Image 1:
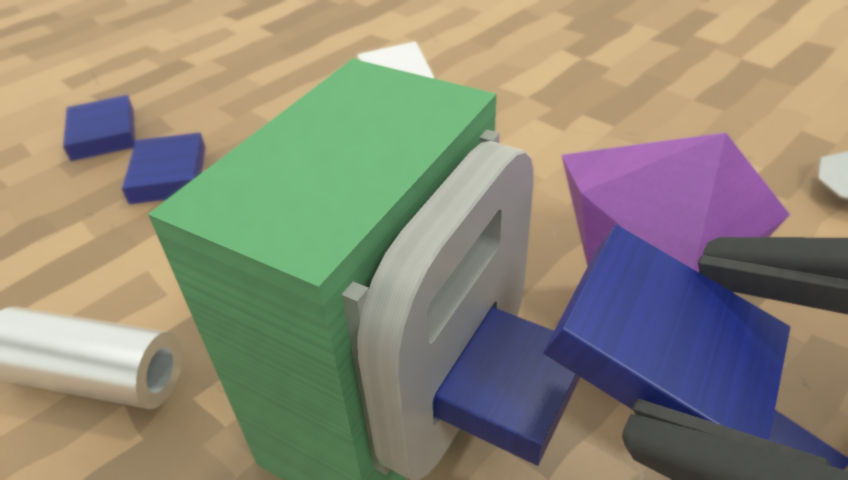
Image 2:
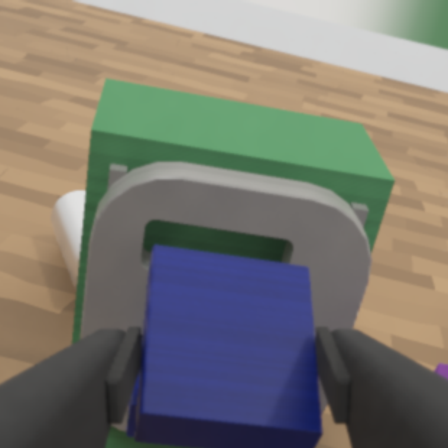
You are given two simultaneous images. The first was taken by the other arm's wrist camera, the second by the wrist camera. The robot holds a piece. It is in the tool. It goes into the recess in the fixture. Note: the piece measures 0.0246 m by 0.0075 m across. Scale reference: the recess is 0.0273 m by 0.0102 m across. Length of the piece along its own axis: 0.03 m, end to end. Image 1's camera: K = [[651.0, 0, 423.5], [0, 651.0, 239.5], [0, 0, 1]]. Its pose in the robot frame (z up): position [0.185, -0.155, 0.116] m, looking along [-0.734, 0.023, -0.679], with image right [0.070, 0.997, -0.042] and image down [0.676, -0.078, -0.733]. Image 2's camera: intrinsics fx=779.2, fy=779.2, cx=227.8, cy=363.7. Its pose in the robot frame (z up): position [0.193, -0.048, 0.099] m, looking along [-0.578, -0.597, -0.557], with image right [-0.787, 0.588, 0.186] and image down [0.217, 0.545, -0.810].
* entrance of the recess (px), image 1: x=467, y=273
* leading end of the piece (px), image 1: x=581, y=285
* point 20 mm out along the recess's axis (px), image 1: x=579, y=315
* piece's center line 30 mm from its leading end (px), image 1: x=761, y=394
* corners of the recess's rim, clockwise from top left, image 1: x=502, y=205, x=499, y=246, x=429, y=348, x=426, y=307
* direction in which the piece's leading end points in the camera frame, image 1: [-0.84, -0.52, 0.15]
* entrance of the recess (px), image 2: x=216, y=254
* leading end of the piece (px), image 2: x=228, y=272
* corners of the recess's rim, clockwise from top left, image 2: x=146, y=217, x=295, y=240, x=283, y=289, x=139, y=268
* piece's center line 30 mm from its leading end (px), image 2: x=228, y=435
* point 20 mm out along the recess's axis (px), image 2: x=221, y=311
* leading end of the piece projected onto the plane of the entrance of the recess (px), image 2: x=222, y=219
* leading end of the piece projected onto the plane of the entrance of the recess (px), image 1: x=466, y=244
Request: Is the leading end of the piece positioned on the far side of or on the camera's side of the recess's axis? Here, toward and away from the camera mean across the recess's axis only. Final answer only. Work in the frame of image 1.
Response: camera's side
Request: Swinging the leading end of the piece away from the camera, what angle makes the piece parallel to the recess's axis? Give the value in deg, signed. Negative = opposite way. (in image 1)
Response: +14.5
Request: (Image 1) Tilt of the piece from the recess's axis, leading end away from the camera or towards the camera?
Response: towards
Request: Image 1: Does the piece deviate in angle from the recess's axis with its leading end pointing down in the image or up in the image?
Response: up
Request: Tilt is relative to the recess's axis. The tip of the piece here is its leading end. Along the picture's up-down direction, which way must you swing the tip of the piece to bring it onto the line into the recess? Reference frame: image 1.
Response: Downward
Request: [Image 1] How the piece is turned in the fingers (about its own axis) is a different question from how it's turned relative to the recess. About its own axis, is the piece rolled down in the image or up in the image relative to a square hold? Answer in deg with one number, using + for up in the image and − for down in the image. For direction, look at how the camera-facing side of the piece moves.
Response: +11.5
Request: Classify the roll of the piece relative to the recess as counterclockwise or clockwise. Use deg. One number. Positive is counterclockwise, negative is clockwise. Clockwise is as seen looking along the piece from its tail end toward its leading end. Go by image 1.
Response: -0.3
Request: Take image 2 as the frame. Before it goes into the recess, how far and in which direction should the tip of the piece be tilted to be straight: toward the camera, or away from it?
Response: 18.2° away from the camera
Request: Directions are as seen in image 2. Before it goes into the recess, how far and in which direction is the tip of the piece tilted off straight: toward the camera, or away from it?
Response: 18.2° toward the camera
